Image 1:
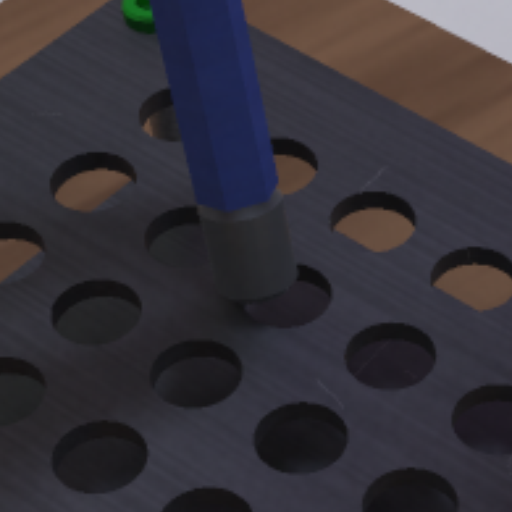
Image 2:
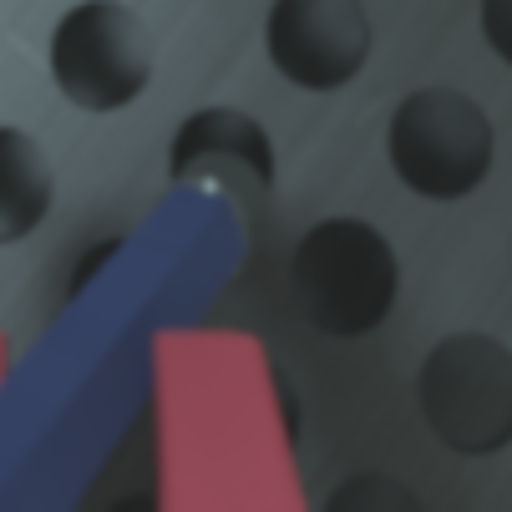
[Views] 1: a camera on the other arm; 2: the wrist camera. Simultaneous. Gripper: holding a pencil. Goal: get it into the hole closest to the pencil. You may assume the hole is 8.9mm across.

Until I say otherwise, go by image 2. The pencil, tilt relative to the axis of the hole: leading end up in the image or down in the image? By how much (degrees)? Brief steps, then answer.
Leading end at [224, 200]
50 mm back along its center line: [34, 445]
If it were straight, that would be at [289, 355]
The difference has a component of 101.9 px down in the image
At about 19.7 px/mm, that's 101.9 / 19.7 = 5.2 mm
Its tail end leans asin(5.2 / 50) = 6° that way, so its leading end points up in the image
So: up, 6°
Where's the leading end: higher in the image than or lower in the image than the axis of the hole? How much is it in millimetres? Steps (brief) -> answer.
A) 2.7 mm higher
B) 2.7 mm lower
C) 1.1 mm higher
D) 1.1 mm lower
Leading end at [224, 200], hole at [221, 163]
Gap along the axis ≈ 1.1 mm
Pushed straight in, it lands at [223, 198]
Its miss has a component of 34.7 px down in the image
Scale that way ≈ 13.07 px/mm
Offset = 34.7 / 13.07 = 2.7 mm
So: B
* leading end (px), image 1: [259, 288]
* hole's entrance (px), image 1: [287, 295]
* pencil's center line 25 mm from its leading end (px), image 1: [204, 37]
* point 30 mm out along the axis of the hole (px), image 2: [253, 232]
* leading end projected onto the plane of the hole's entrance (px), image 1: [260, 296]
